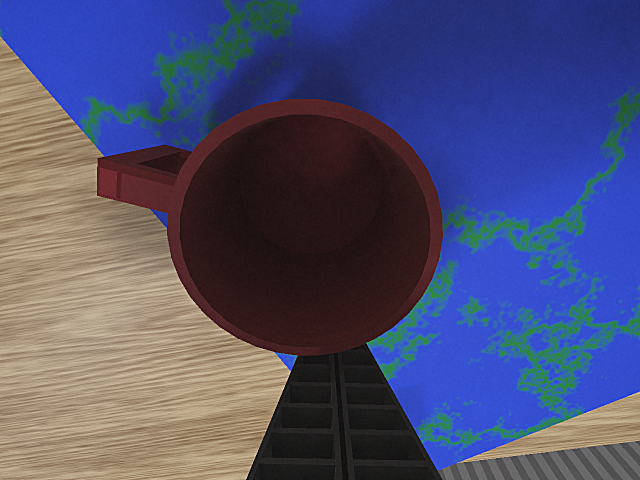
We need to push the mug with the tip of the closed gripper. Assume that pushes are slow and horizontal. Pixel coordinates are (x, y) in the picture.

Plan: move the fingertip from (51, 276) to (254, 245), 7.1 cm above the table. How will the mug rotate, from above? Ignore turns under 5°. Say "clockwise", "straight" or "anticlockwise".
straight
